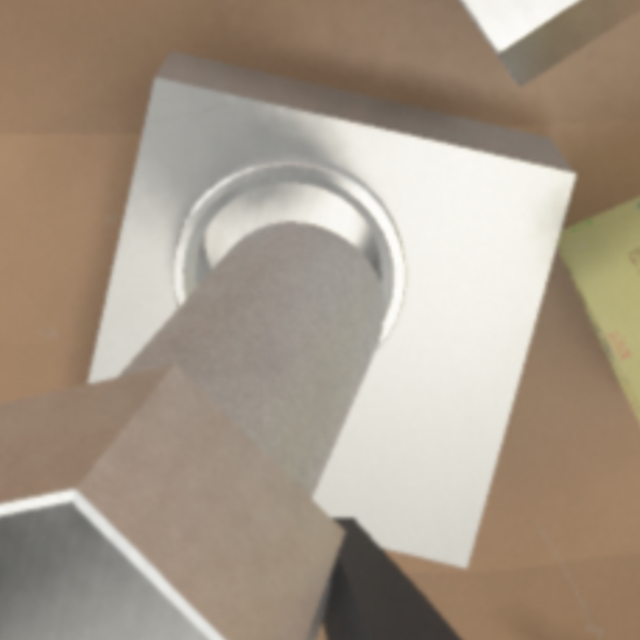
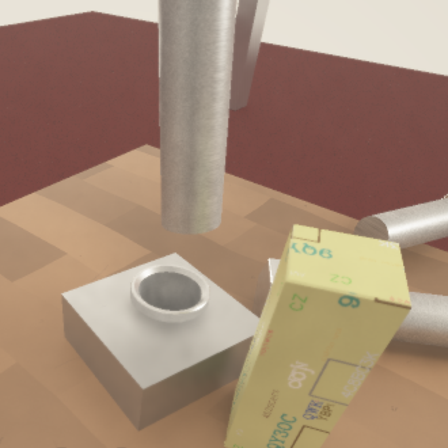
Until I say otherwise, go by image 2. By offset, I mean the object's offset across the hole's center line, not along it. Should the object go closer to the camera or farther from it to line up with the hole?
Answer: Closer

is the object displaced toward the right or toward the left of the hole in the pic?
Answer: toward the right

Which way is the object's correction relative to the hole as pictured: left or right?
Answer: Left

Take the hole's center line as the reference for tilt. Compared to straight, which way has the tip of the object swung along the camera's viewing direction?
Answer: Toward the camera

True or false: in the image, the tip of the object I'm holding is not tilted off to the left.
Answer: True

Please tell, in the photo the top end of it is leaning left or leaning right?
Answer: left
